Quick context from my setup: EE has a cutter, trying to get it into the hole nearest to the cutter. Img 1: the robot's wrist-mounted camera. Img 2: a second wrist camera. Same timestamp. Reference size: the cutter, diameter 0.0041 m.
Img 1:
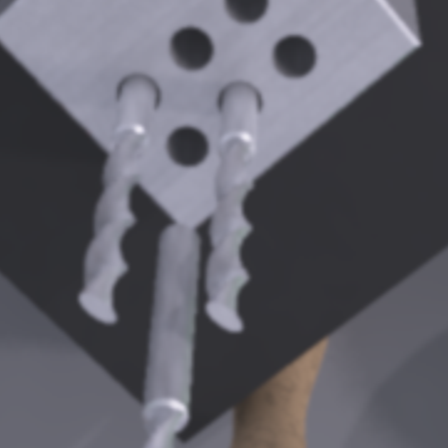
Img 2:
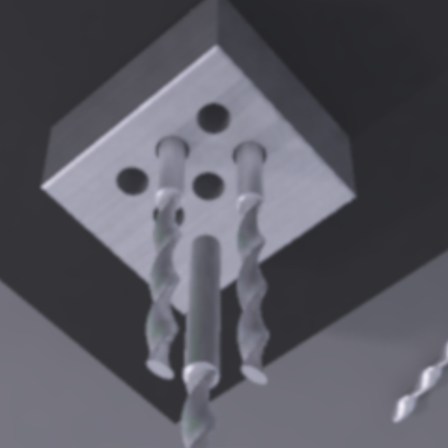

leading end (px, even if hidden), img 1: x=180, y=239
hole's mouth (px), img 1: x=187, y=146
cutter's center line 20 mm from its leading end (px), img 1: x=170, y=353
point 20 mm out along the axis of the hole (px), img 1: x=177, y=223
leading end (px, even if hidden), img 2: x=205, y=246
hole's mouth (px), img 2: x=213, y=118
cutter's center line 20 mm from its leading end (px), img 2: x=203, y=329
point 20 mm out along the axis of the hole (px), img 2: x=212, y=194
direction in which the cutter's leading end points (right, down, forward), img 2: [0.00, -0.65, 0.76]
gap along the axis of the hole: 29 mm
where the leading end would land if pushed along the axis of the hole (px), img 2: x=208, y=133
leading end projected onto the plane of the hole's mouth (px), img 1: x=194, y=126
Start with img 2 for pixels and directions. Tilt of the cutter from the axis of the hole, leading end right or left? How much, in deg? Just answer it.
0°
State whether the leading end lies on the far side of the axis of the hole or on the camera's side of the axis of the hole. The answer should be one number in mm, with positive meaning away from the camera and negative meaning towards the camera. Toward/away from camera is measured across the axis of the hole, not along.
+2
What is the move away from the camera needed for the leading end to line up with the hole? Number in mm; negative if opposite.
-2
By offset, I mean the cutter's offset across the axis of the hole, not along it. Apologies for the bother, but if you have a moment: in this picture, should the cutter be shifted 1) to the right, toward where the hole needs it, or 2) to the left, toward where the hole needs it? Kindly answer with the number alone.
1
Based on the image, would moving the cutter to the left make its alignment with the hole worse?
Yes
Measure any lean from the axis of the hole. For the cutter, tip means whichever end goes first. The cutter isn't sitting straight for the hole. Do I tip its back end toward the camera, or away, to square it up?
Away
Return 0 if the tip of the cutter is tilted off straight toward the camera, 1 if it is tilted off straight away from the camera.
1
